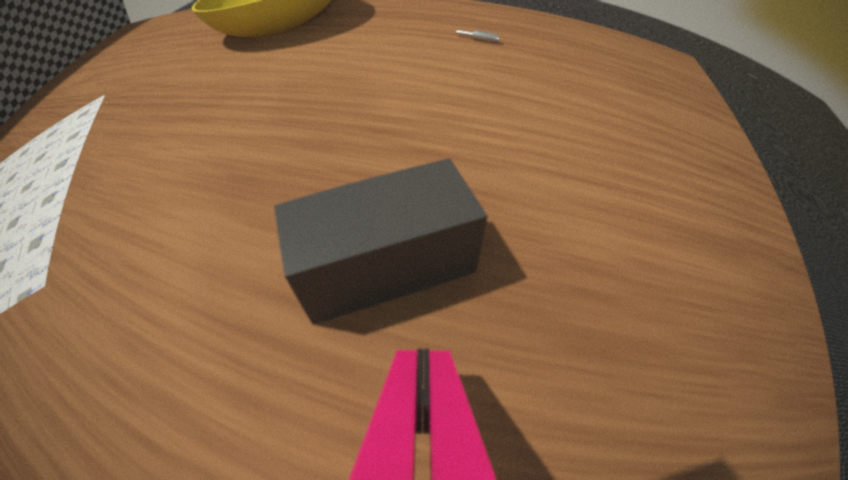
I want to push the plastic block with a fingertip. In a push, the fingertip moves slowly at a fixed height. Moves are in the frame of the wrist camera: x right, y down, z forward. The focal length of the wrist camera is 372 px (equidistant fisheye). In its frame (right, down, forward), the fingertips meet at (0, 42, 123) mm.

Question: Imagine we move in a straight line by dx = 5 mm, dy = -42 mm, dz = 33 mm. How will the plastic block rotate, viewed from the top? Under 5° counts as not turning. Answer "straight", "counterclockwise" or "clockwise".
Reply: counterclockwise

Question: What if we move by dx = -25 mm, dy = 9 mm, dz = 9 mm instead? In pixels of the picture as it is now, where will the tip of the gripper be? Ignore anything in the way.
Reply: (356, 376)

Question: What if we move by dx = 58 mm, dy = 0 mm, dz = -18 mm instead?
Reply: (604, 371)

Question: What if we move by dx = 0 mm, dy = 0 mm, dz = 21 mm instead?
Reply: (423, 345)

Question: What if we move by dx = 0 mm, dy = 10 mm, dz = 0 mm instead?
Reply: (423, 389)

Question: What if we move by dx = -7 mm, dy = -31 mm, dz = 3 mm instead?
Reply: (401, 271)
